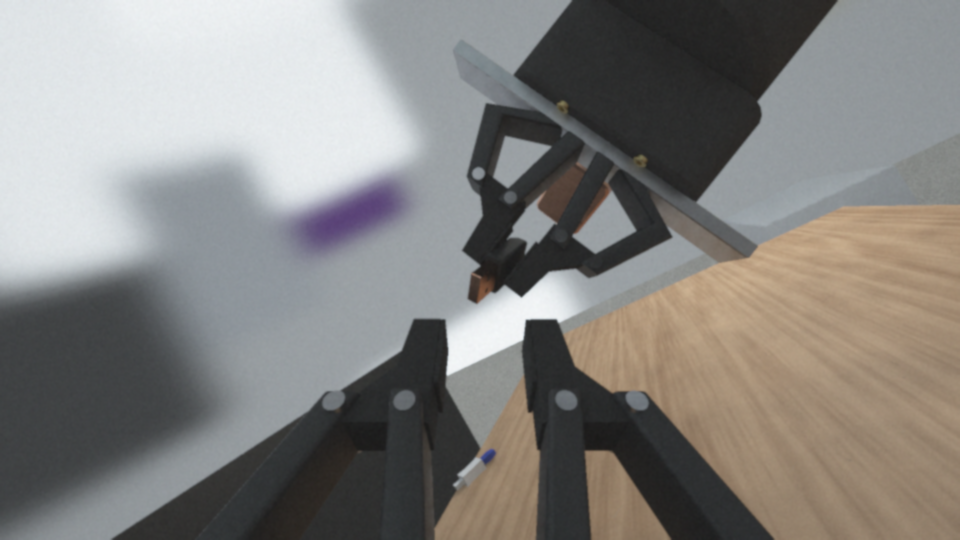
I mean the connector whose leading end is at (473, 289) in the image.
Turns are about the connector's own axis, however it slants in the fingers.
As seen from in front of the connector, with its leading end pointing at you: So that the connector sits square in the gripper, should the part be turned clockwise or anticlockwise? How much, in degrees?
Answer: 19 degrees clockwise
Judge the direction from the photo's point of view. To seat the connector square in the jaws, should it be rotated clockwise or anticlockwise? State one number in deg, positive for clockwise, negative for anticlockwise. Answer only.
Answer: 19
